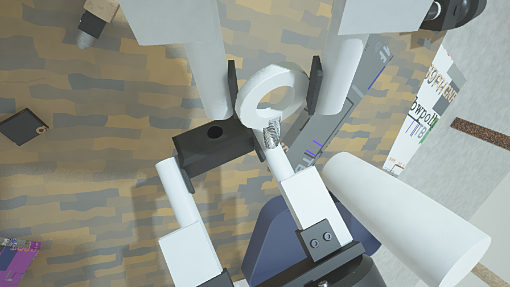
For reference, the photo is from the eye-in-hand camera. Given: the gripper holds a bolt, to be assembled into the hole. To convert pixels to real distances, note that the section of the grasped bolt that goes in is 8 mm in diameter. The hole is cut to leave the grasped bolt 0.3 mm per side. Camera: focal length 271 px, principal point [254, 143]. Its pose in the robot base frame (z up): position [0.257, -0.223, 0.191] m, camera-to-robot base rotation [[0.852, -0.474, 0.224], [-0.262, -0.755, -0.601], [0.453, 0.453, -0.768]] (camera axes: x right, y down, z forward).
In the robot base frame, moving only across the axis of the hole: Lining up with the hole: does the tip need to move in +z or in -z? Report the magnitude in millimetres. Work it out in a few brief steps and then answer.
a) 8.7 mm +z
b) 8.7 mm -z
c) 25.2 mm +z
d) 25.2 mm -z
Move right ≈ -28.5 mm, along [0.92, -0.17, 0.34]
Move away from the camera ≈ 18.2 mm, along [0.38, 0.36, -0.85]
z: -28.5 × 0.34 + 18.2 × -0.85 = -25.2 mm
Answer: d
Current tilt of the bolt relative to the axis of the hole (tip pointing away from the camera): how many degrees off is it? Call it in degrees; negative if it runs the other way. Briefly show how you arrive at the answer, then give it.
If it were straight, the bolt would be seen about 31° from end-on
It's seen about 30° from end-on
Its back end leans 31 - 30 = 1° toward the camera, so its tip points away from the camera
Answer: 1
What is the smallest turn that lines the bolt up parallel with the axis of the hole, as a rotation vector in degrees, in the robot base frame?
[-1, 0, 0]
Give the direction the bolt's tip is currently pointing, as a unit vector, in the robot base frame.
[-0.02, -0.91, -0.42]
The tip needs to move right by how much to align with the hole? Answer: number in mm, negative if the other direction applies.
-28.5
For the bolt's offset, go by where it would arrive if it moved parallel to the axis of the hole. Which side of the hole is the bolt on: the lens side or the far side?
the lens side
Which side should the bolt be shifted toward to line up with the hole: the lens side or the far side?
the far side
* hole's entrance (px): [214, 131]
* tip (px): [271, 142]
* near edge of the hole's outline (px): [215, 138]
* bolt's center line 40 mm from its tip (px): [273, 88]
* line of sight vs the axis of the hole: 35 degrees
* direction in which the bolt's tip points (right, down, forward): [0.03, 0.50, 0.86]
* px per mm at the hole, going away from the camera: 1.5
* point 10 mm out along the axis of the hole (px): [211, 121]
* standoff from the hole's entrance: 9.2 mm
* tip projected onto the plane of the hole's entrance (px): [270, 151]
